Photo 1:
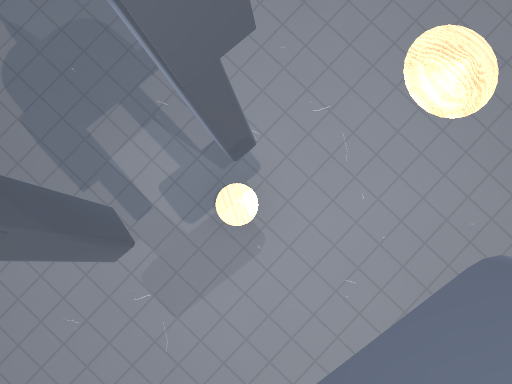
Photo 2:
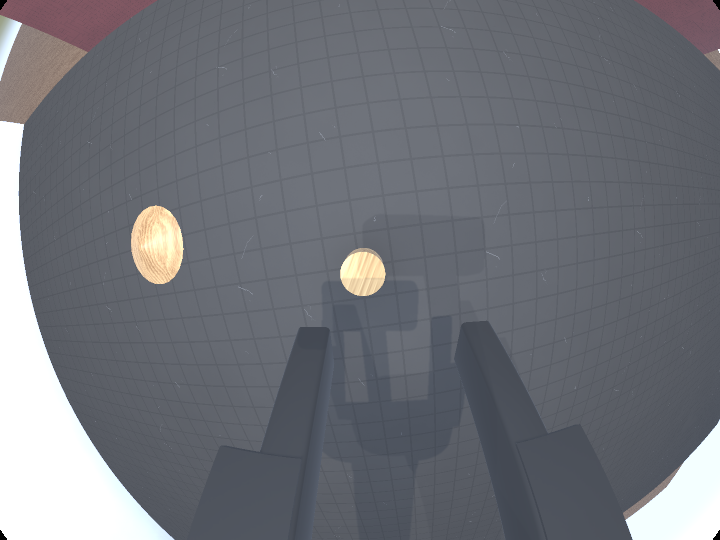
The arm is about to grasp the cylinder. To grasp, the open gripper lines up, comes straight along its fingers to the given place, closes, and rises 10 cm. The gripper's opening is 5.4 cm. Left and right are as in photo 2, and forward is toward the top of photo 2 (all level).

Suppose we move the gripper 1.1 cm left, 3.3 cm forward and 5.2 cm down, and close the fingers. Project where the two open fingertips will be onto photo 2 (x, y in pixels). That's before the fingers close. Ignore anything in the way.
(324, 252) and (417, 250)

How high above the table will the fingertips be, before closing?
0.5 cm

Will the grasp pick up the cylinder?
Yes

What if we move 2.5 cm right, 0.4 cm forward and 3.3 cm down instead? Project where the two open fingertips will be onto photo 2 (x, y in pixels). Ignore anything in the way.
(387, 312) and (482, 307)

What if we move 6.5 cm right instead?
(478, 342) and (568, 330)

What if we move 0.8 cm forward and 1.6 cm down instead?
(336, 313) and (448, 310)

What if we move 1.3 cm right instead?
(362, 345) and (482, 338)
